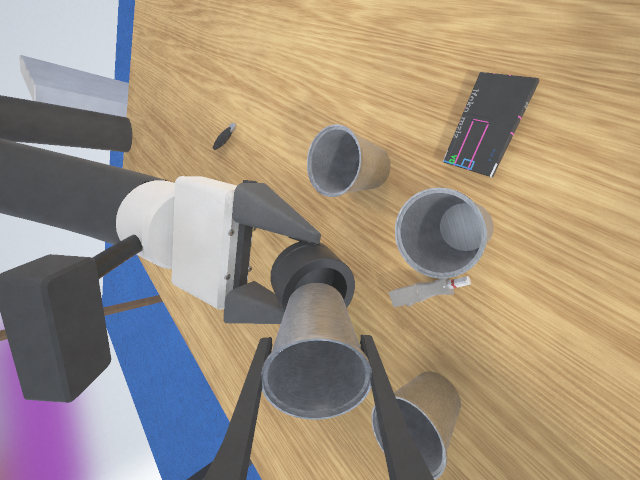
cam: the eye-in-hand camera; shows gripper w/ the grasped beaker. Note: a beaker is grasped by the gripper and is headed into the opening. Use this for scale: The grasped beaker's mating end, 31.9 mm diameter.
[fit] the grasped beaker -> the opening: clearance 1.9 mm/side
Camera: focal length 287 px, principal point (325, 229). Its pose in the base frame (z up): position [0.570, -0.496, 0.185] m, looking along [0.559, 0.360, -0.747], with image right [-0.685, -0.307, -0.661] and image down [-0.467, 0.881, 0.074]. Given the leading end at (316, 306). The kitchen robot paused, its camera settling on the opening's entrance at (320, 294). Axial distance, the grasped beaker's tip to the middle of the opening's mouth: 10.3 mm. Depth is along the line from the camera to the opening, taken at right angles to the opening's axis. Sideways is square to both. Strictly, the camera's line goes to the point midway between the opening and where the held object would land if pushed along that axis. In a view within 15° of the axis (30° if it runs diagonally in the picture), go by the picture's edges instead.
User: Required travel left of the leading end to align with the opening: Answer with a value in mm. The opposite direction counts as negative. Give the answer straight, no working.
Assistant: -5.9
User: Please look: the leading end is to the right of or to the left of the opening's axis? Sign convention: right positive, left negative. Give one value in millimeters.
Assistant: -5.9
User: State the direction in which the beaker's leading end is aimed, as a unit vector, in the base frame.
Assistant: [0.72, 0.00, -0.69]
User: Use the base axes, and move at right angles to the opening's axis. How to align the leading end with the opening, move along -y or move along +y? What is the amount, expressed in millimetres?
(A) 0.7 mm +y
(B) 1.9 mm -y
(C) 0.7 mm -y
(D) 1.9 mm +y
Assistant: B
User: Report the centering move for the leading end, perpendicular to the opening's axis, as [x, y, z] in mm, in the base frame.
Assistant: [-2.4, -1.9, -5.8]
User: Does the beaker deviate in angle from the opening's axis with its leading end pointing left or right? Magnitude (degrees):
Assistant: 19 degrees right
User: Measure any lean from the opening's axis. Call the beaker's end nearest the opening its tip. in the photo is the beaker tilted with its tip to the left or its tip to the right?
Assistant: right
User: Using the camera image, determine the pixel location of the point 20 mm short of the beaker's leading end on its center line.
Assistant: (316, 332)
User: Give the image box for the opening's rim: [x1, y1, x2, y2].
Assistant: [291, 267, 346, 320]
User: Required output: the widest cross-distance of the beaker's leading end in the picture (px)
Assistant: 57
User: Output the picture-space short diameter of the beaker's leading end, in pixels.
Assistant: 46
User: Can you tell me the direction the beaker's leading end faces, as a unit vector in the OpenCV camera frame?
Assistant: [-0.04, -0.38, 0.92]
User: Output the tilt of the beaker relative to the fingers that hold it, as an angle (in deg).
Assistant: 0
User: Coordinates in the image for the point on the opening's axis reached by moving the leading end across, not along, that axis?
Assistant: (326, 304)
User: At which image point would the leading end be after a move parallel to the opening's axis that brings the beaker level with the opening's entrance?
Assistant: (309, 297)
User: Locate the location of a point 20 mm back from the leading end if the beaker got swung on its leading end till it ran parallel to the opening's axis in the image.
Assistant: (330, 329)
